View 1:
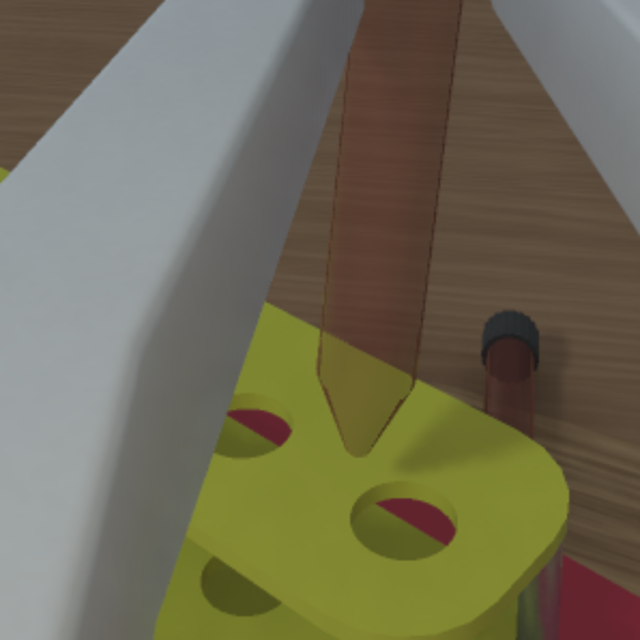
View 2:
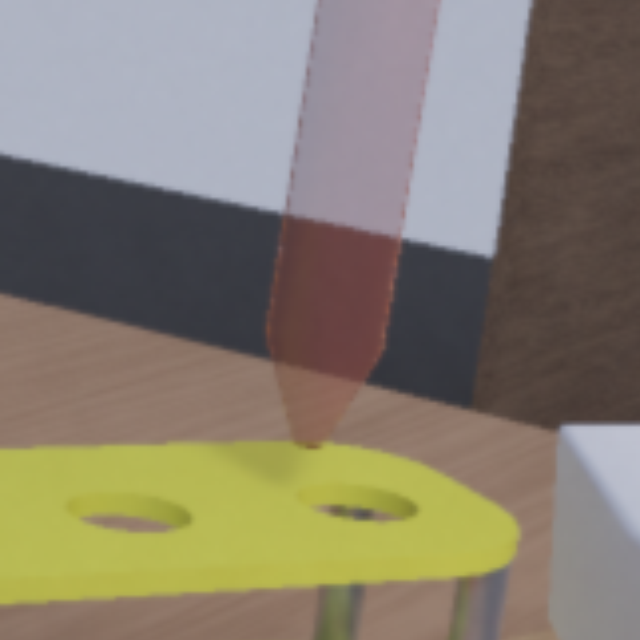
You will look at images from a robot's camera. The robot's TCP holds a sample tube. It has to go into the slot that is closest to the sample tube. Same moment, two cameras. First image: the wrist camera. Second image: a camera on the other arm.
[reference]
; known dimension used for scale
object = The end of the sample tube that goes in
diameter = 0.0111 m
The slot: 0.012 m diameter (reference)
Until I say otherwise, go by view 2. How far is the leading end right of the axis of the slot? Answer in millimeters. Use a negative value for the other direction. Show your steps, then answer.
Leading end at (307, 445), slot at (357, 502)
Gap along the axis ≈ 6.0 mm
Pushed straight in, it lands at (300, 505)
Its miss has a component of 56.7 px left
Scale that way ≈ 10.36 px/mm
Offset = 56.7 / 10.36 = 5.5 mm
Final answer: -5.5
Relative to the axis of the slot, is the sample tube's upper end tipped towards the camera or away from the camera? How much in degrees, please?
away, 5°
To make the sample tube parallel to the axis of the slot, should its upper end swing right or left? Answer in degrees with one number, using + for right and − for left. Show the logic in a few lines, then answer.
Leading end at (307, 445)
30 mm back along its center line: (357, 131)
If it were straight, that would be at (346, 132)
The difference has a component of 10.5 px right
At about 10.86 px/mm, that's 10.5 / 10.86 = 1.0 mm
Its upper end leans asin(1.0 / 30) = 2° that way, so its leading end points left
Final answer: -2
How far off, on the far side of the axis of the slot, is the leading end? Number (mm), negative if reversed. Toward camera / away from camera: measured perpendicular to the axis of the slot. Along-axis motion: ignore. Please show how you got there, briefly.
View 2: leading end at (307, 445), slot at (357, 502)
View 1: leading end at (357, 448), slot at (403, 519)
Let g be the gap along the axis, d the offset away from view 2's camera, and s the offset to the right in view 2
s ≈ -5.5 mm
In view 2 it looks 4.7 mm out along the axis: 0.96 g + 0.28 d = 4.7
In view 1 it looks -5.3 mm across the axis (right is positive): 0.93 d + 0.38 s = -5.3
Solving: g = 5.9 mm, d = -3.5 mm
Final answer: -3.5
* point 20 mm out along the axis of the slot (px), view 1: (406, 363)
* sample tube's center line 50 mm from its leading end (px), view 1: (403, 39)
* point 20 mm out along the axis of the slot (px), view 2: (384, 302)
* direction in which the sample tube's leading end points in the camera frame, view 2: [-0.14, 0.97, 0.21]
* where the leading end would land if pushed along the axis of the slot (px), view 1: (357, 493)
